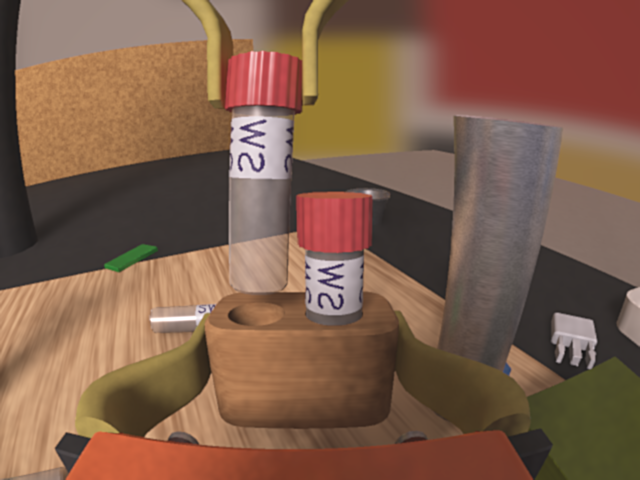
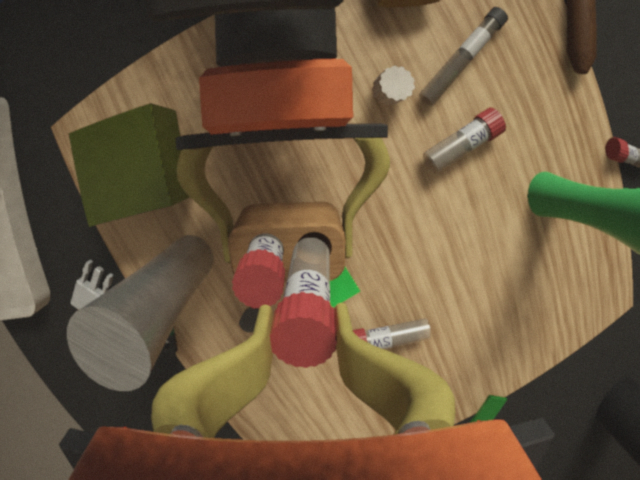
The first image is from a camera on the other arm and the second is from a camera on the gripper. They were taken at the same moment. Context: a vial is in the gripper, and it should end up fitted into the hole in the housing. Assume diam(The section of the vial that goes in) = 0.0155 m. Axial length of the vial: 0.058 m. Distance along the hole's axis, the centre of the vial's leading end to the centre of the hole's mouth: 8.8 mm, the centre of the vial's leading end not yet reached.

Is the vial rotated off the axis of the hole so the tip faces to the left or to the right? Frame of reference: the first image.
left

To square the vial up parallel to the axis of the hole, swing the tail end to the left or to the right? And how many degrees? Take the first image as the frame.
left, 3.2°

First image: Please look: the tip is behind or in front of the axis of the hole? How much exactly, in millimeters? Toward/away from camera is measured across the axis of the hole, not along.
in front, 2 mm

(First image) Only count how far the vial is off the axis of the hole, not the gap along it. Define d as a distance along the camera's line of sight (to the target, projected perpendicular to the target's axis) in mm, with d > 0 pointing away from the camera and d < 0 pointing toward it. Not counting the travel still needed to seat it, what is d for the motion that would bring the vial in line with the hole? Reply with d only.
2
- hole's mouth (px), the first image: [256, 313]
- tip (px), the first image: [258, 285]
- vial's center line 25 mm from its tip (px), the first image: [260, 191]
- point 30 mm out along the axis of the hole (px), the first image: [250, 205]
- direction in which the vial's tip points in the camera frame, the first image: [-0.05, 0.98, 0.21]
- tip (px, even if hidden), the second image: [311, 253]
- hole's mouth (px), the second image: [314, 248]
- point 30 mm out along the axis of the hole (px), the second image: [316, 282]
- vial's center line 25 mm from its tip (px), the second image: [308, 284]
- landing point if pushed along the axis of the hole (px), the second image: [310, 244]
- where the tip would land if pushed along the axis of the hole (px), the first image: [260, 315]
